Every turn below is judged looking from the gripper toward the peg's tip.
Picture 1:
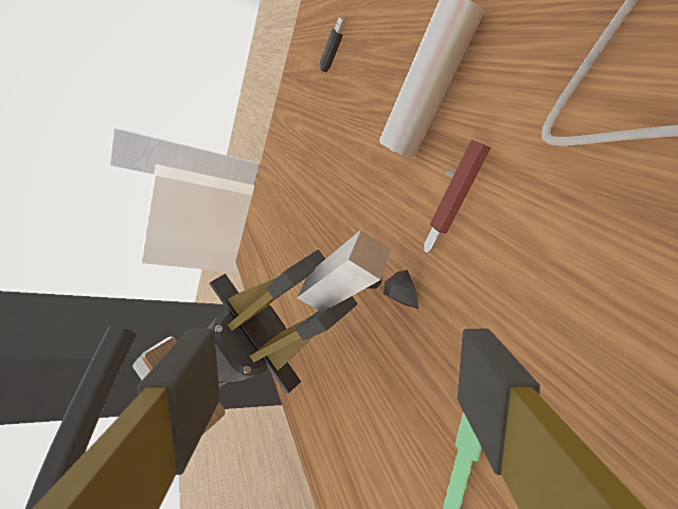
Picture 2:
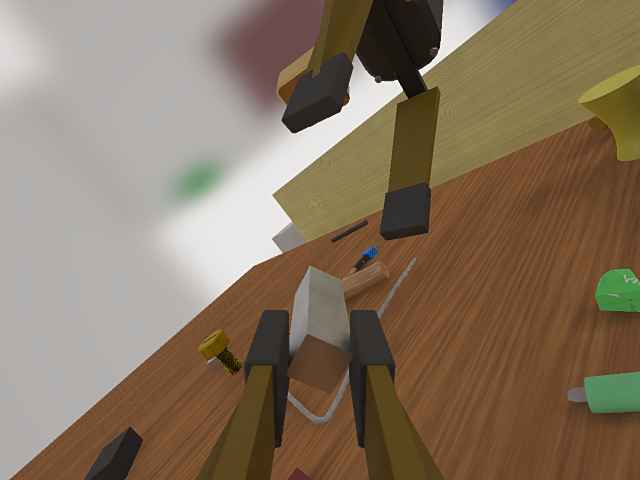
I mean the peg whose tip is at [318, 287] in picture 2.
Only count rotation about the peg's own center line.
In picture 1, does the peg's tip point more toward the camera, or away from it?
Toward

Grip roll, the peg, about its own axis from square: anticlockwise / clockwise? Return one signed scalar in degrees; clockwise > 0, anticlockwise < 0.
+26

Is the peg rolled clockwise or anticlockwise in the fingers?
Clockwise

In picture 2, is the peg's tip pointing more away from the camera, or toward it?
Away
